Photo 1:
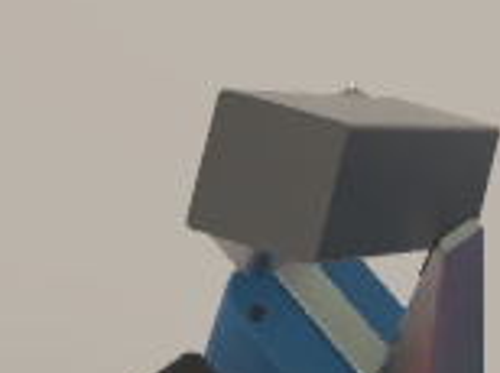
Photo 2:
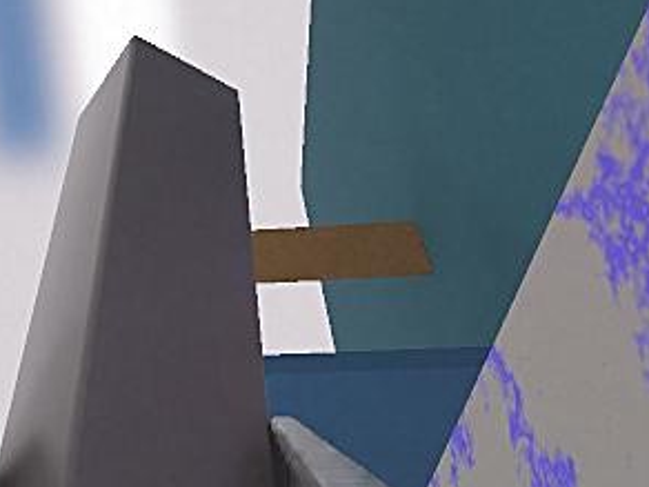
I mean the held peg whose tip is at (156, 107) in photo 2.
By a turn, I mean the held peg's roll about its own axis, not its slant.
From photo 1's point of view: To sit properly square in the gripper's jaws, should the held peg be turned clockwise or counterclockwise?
Clockwise
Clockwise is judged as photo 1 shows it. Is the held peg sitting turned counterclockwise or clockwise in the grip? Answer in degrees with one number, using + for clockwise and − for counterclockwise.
-31
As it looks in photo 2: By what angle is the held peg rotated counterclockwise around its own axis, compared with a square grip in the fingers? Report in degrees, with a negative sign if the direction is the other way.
-31
